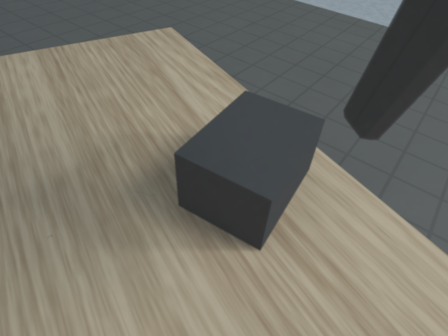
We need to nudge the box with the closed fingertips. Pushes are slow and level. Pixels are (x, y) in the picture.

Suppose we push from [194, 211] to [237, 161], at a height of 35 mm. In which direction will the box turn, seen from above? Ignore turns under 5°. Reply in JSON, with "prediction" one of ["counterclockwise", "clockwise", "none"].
{"prediction": "none"}
